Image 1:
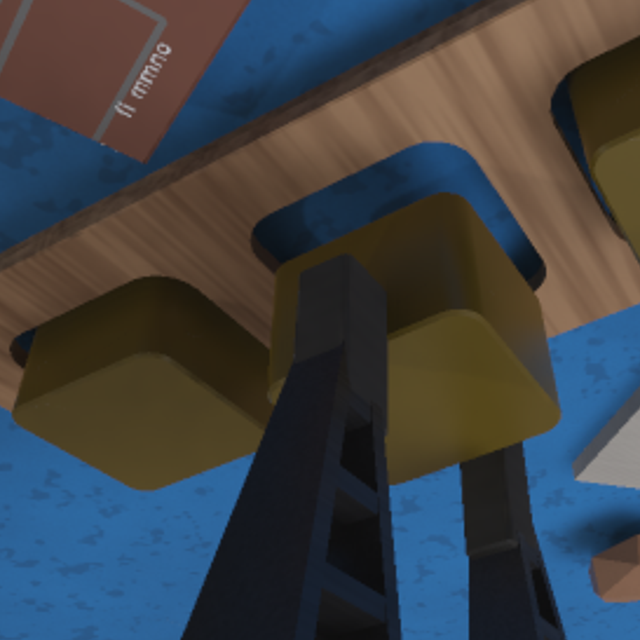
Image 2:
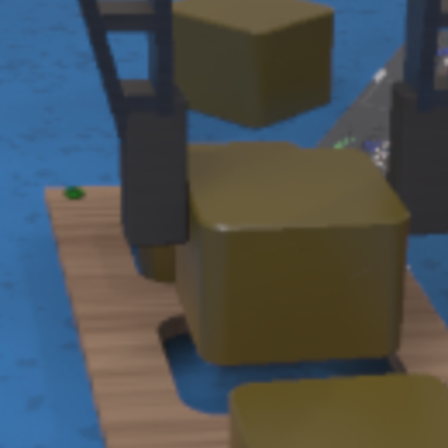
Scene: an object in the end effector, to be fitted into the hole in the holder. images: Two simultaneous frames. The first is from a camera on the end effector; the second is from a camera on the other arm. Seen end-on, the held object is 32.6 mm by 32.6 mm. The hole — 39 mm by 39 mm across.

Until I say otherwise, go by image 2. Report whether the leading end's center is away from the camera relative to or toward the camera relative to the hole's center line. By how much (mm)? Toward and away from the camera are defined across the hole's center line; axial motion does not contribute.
1.2 mm toward
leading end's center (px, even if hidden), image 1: [412, 291]
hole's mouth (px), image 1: [404, 260]
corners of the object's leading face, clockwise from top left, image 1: [269, 270], [453, 185], [543, 309], [380, 375]
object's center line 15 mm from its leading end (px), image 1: [418, 366]
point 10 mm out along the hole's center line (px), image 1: [406, 306]
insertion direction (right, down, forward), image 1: [-0.09, -0.77, 0.63]
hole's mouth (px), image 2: [283, 357]
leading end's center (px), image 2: [285, 319]
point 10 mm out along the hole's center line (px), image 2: [284, 301]
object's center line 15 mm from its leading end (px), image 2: [287, 232]
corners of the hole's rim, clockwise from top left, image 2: [151, 315], [368, 304], [426, 403], [186, 418]
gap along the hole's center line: 7.3 mm
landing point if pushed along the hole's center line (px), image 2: [284, 360]
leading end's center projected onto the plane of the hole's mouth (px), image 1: [410, 257]
